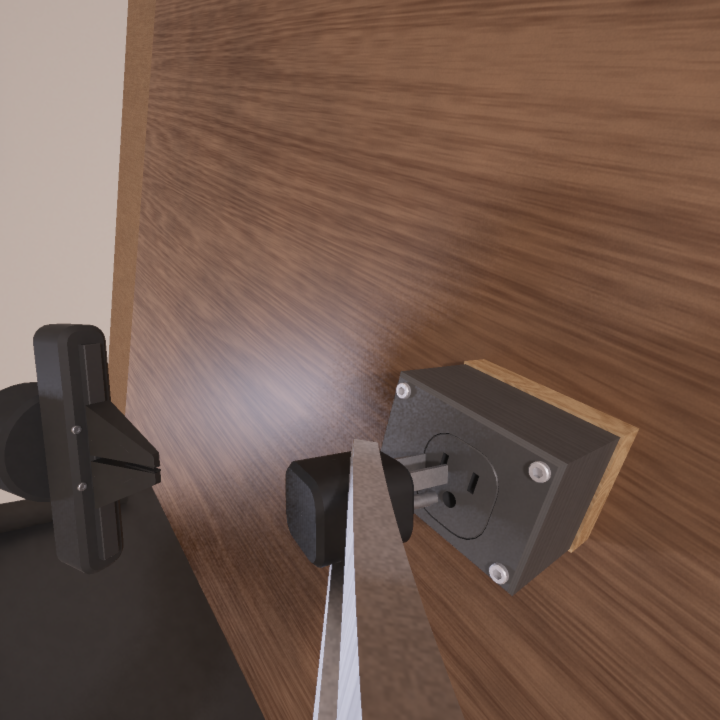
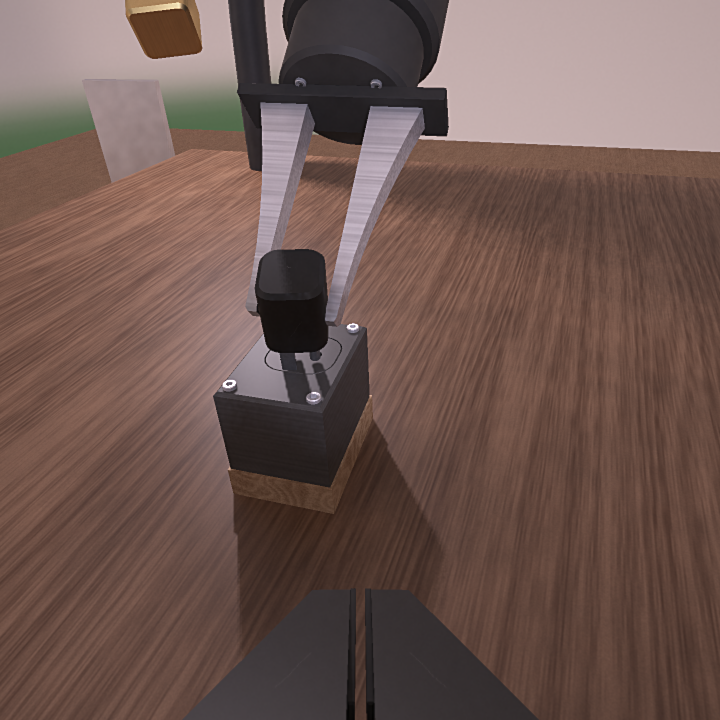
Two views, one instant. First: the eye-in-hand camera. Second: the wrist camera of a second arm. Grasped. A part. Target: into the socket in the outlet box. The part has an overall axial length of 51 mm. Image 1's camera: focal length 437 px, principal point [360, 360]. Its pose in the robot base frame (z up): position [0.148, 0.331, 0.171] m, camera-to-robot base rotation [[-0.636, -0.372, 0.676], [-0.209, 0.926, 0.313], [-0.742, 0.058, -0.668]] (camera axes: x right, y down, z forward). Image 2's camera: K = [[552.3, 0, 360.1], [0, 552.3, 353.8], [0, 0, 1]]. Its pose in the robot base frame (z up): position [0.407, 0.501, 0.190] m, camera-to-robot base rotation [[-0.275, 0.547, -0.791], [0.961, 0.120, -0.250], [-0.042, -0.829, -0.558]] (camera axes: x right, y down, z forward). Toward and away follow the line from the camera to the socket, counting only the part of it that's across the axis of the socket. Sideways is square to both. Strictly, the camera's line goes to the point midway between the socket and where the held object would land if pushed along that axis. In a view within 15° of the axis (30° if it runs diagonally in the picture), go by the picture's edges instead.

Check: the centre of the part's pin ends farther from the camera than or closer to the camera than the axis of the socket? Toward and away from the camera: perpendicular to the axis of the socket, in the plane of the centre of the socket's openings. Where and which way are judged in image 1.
Farther
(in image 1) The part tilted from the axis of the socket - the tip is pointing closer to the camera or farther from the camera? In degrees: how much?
Closer, 12.7°
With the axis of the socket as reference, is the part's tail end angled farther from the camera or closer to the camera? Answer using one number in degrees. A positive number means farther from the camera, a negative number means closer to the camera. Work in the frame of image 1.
12.7
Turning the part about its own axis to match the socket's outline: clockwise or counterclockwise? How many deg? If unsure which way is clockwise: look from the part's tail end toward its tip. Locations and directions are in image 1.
Clockwise, 16.3°
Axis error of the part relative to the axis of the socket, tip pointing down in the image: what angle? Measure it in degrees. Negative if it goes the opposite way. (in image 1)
6.6
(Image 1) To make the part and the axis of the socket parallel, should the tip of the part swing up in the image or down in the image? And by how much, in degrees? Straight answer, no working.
Up, 6.6°
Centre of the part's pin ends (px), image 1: [435, 481]
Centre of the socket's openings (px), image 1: [453, 485]
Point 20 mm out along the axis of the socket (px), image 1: [415, 501]
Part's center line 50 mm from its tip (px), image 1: [301, 512]
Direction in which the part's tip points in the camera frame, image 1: [0.88, -0.06, 0.46]
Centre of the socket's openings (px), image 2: [303, 353]
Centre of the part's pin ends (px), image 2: [302, 358]
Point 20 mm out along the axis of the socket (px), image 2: [299, 315]
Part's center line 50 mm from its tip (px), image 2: [290, 271]
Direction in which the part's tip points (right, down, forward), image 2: [0.01, 0.67, 0.75]
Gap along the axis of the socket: 1.7 mm
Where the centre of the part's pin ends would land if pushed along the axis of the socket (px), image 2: [302, 361]
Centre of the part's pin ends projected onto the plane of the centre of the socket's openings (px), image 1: [438, 479]
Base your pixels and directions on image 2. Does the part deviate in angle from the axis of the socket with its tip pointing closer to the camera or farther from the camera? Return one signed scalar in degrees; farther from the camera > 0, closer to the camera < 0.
14.3
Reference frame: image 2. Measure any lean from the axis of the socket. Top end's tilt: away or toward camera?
toward
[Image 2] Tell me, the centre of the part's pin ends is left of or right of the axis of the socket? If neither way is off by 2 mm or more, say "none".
none
